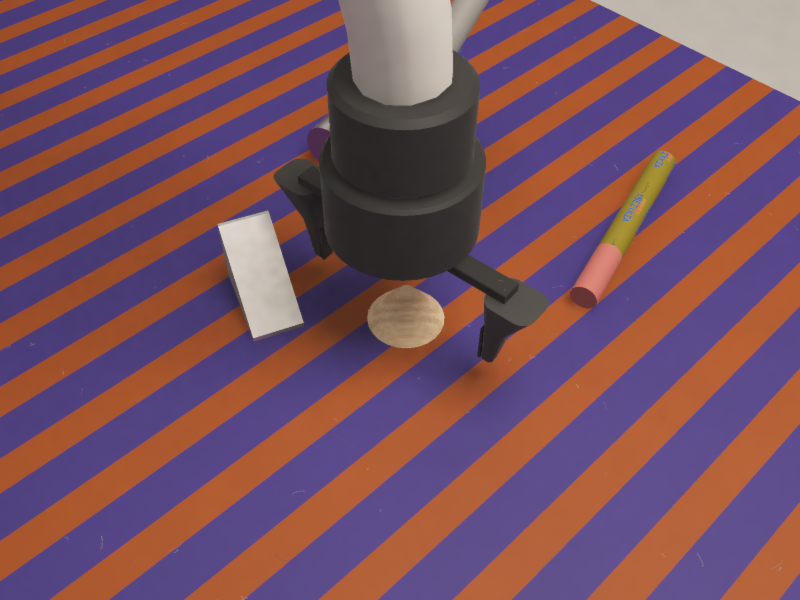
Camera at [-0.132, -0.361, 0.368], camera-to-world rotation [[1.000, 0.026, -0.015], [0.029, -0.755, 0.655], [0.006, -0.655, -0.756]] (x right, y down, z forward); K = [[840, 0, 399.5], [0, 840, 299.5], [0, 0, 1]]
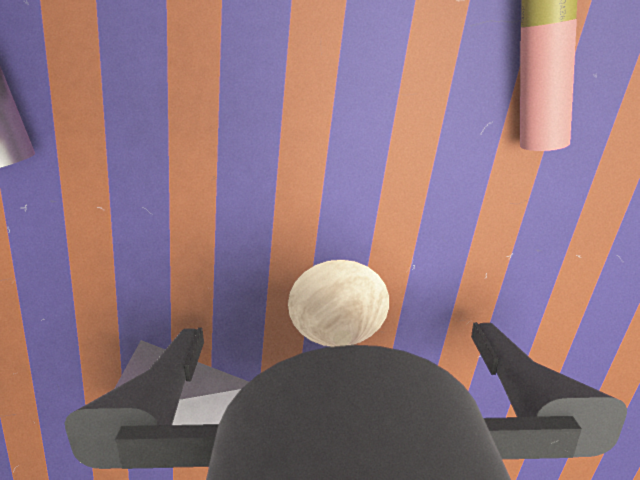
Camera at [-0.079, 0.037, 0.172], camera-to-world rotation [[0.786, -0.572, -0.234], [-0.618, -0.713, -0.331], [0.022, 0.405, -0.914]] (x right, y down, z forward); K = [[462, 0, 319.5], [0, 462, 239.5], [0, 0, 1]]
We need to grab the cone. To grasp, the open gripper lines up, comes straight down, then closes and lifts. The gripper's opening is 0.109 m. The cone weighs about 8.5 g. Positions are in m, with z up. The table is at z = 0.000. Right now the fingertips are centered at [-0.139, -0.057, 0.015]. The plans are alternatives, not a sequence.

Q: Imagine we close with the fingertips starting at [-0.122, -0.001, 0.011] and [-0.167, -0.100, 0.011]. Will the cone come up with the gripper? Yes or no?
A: No

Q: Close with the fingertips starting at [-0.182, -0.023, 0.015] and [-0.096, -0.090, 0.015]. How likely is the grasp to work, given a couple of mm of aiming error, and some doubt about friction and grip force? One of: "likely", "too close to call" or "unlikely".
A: too close to call
